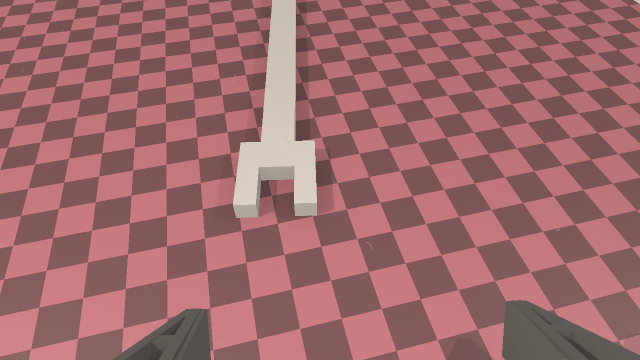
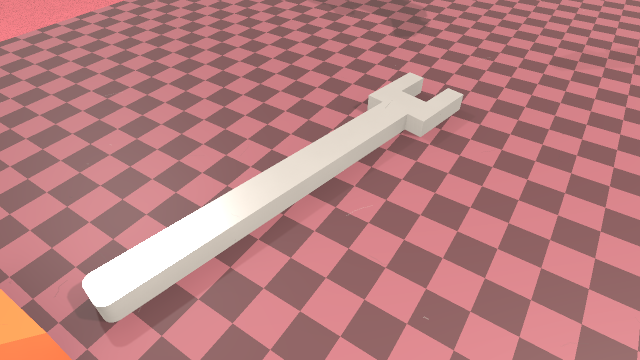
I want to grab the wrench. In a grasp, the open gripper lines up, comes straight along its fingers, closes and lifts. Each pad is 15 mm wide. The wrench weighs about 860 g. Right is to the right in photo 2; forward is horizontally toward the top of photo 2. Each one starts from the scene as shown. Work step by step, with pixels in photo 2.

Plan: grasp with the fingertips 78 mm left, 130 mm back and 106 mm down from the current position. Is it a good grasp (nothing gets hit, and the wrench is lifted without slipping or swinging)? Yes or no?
Open fingertips: (381, 86) and (458, 122)
Their height above the table: 10 mm
Way in: clear.
The fingers overlap it by 15 mm from their tips.
Width at the pads: 52 mm
Once gripped, the pads press on it head-on.
Weight: about 860 g
Center of mass: (325, 158)
That's more twist than the pads can resist.
Answer: No

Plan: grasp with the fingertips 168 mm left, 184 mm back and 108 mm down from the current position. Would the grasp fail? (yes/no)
Open fingertips: (269, 124) and (341, 171)
Their height above the table: 8 mm
Way in: clear.
The fingers overlap it by 18 mm from their tips.
Width at the pads: 23 mm
Once gripped, the pads press on it head-on.
Weight: about 860 g
Center of mass: (325, 158)
The pads can hold that.
Answer: no

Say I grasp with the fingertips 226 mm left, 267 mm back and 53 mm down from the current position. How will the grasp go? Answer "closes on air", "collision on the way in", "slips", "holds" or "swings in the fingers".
Open fingertips: (129, 127) and (208, 204)
Their height above the table: 63 mm
Way in: clear.
Between the pads: nothing. They close 57 mm to the side of it.
Answer: closes on air

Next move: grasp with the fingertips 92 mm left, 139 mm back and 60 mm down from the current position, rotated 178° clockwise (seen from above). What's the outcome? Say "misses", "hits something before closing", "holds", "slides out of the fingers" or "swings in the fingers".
Open fingertips: (369, 37) and (457, 69)
Their height above the table: 57 mm
Way in: clear.
Between the pads: nothing. They close 48 mm to the side of it.
Answer: misses

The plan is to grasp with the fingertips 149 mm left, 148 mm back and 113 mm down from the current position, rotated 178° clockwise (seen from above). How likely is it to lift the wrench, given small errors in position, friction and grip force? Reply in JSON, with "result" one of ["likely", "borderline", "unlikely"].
Open fingertips: (295, 104) and (365, 142)
Their height above the table: 4 mm
Way in: a finger hits the wrench at (346, 146).
Answer: {"result": "unlikely"}
